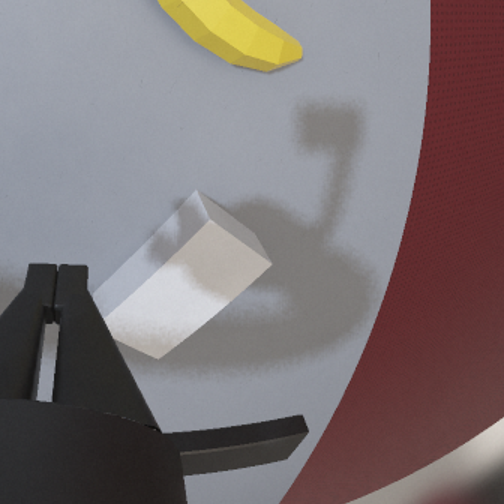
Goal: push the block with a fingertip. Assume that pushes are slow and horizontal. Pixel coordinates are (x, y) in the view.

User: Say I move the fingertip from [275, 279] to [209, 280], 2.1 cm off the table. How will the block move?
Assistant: It slides, and turns counterclockwise by about 10° (seen from above).
